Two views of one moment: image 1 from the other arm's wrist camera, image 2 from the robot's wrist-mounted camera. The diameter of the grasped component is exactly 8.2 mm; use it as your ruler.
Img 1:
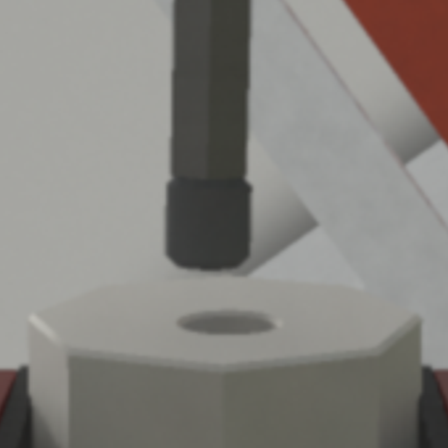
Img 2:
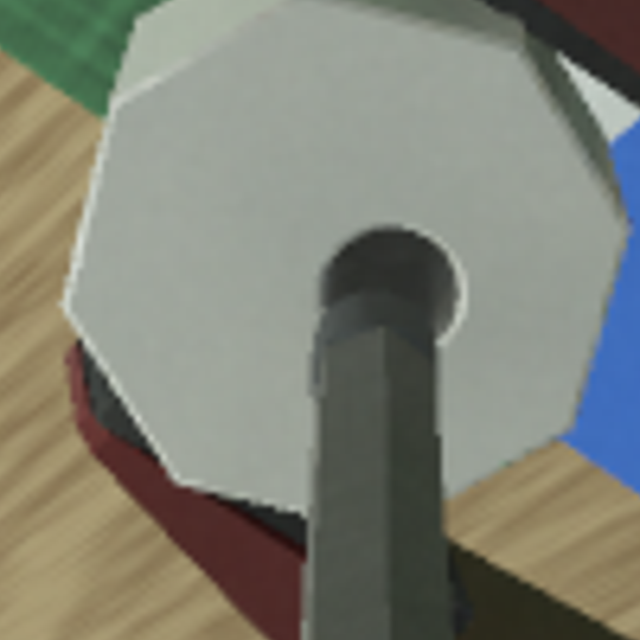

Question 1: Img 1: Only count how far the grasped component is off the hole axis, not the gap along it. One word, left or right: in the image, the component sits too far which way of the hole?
left

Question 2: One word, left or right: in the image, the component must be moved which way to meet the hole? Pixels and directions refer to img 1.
right
